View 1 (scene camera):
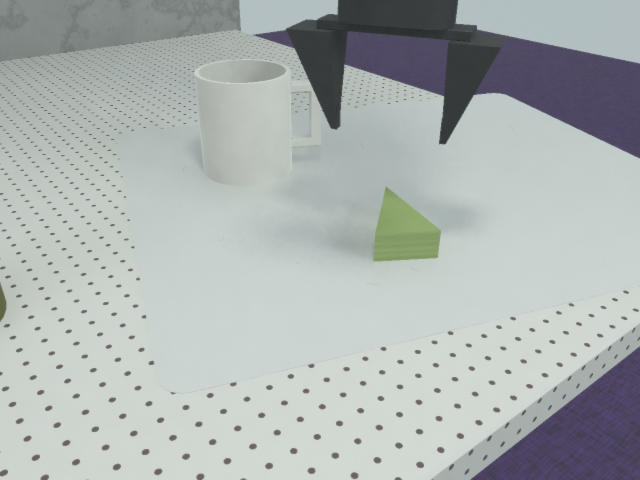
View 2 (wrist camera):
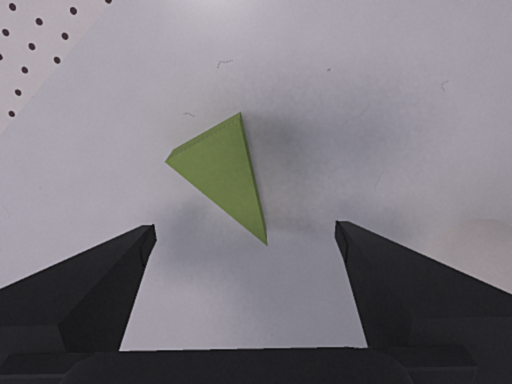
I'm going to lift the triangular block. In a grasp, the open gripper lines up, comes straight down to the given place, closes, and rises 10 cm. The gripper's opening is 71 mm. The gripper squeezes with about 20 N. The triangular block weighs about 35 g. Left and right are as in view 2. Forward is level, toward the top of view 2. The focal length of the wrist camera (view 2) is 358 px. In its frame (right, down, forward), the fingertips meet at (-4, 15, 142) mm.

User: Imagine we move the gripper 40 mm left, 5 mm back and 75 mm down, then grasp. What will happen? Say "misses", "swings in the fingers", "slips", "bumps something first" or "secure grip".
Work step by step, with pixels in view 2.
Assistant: Open fingertips: (121, 174) and (241, 172)
Their height above the table: 8 mm
Way in: a finger hits the triangular block at (242, 187).
Answer: bumps something first

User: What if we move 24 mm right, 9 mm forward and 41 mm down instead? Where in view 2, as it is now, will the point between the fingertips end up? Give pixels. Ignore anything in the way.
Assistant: (296, 172)

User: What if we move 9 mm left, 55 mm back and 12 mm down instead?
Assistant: (229, 315)

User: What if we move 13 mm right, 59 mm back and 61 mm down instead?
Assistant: (269, 263)

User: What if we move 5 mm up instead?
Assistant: (244, 236)
